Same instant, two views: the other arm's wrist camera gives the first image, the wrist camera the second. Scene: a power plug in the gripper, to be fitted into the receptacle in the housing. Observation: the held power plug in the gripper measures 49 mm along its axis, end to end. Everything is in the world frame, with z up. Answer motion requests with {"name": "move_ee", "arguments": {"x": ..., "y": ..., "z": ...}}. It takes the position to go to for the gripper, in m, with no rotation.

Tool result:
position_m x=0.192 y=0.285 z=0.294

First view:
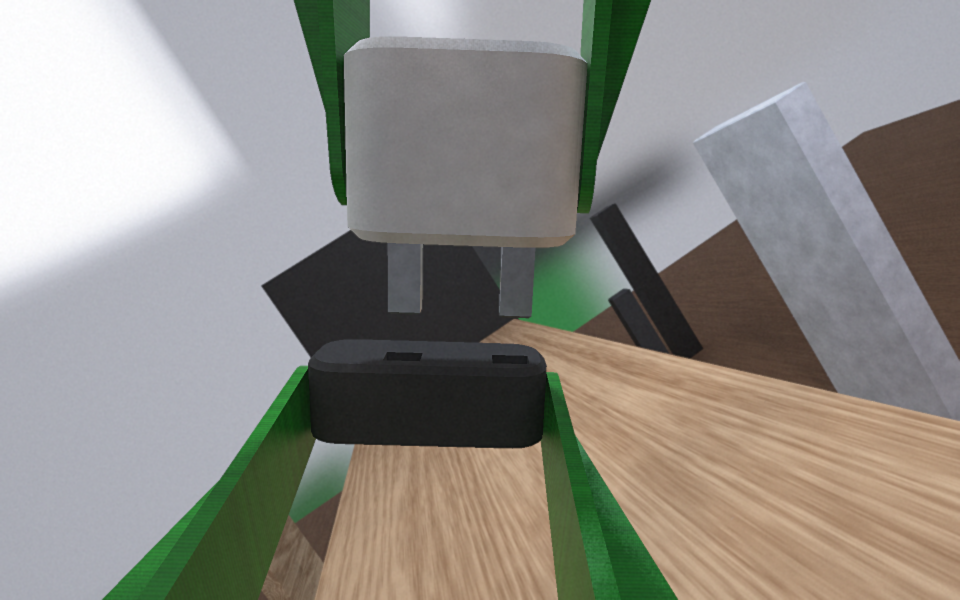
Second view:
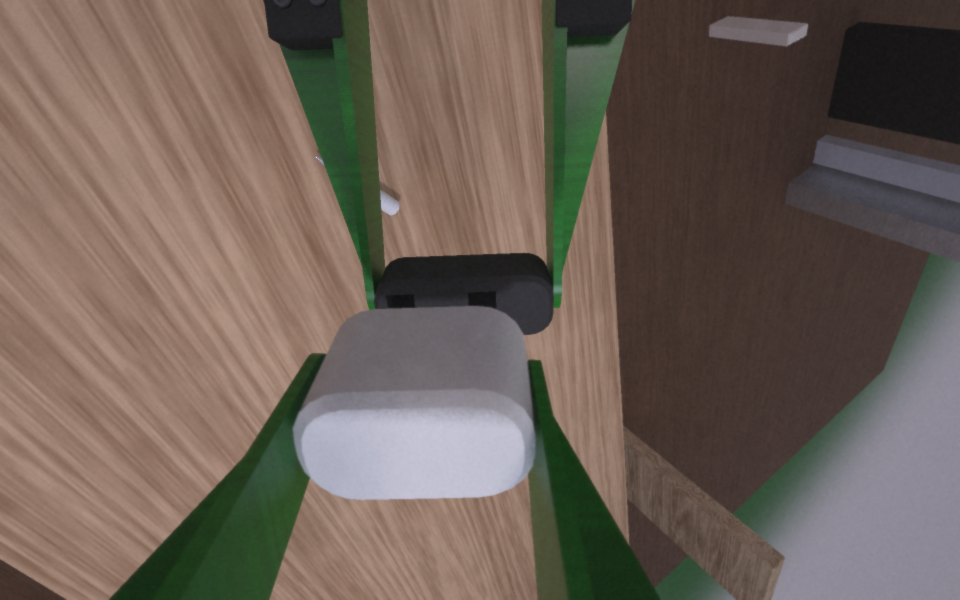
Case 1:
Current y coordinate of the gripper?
0.285 m
